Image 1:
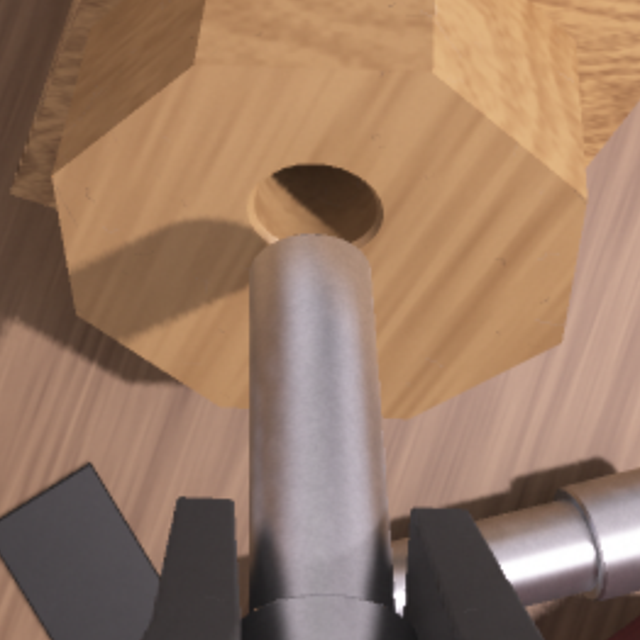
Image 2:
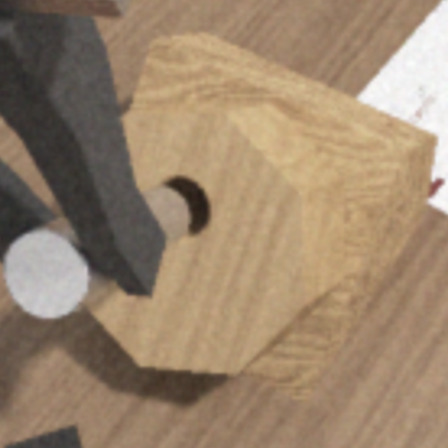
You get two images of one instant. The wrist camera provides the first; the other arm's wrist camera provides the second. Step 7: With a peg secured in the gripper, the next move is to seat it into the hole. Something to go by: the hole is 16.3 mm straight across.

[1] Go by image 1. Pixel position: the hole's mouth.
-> [314, 212]

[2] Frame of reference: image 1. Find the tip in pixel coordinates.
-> [309, 266]

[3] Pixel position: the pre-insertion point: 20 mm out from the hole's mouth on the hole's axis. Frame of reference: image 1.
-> [303, 328]

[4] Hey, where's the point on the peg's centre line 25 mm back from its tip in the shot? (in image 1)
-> [315, 426]

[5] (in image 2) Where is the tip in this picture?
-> [163, 215]

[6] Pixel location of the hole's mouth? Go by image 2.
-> [180, 208]

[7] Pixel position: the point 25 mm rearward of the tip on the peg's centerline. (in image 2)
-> [125, 234]

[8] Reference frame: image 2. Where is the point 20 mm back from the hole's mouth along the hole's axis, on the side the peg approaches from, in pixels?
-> [144, 222]

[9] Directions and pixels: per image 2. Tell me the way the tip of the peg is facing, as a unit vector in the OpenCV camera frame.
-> [0.29, -0.23, 0.93]

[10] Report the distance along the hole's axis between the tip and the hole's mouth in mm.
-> 9.6 mm

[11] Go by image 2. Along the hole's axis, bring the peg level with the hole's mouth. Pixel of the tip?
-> [180, 208]

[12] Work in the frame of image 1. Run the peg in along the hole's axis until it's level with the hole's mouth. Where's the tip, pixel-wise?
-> [314, 212]

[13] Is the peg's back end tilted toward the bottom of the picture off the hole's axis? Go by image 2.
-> Yes

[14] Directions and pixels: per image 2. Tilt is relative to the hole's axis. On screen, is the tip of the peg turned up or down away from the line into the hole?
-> up
